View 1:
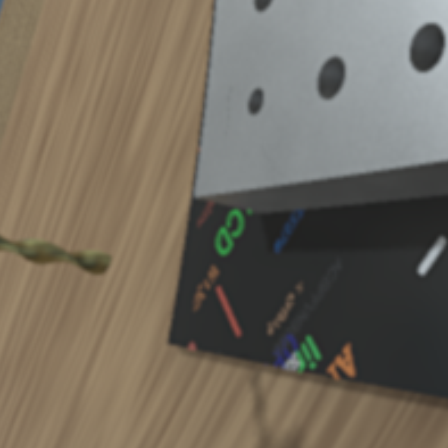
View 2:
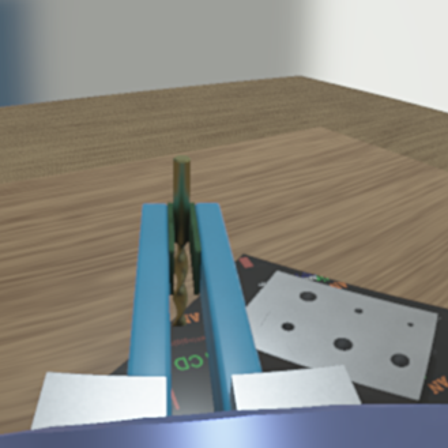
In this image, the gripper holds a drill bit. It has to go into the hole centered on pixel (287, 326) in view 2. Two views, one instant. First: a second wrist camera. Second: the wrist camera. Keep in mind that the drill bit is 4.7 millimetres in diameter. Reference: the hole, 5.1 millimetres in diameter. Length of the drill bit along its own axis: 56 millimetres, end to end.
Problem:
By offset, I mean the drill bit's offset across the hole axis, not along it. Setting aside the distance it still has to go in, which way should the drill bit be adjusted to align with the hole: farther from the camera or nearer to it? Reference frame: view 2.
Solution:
Farther
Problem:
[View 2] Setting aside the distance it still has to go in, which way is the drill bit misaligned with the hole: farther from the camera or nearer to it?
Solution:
Nearer
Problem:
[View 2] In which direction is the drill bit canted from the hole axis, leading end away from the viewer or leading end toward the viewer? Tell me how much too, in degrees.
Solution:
0 deg
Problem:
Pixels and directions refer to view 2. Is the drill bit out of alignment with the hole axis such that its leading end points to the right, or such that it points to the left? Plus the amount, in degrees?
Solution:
0 deg
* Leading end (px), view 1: [107, 265]
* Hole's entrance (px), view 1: [255, 101]
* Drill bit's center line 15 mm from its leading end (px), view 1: [35, 251]
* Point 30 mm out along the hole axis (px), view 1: [106, 55]
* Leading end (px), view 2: [179, 324]
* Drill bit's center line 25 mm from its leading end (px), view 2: [180, 258]
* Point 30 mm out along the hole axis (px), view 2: [299, 256]
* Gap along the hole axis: 1.28 cm
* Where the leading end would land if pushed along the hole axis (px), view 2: [178, 353]
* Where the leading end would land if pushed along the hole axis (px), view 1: [163, 276]
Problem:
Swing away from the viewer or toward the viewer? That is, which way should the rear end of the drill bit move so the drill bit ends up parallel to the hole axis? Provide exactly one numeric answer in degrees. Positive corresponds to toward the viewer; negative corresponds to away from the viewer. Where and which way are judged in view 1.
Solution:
0
